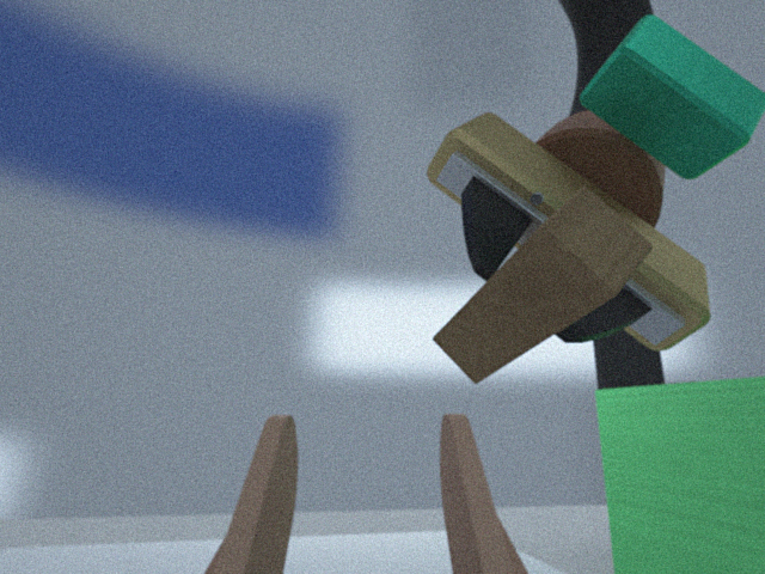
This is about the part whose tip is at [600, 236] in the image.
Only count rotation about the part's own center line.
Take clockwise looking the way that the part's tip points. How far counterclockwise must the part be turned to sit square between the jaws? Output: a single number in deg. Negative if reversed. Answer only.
-7
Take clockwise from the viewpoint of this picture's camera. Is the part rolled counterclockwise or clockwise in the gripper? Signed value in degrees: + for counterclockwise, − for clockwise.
-7
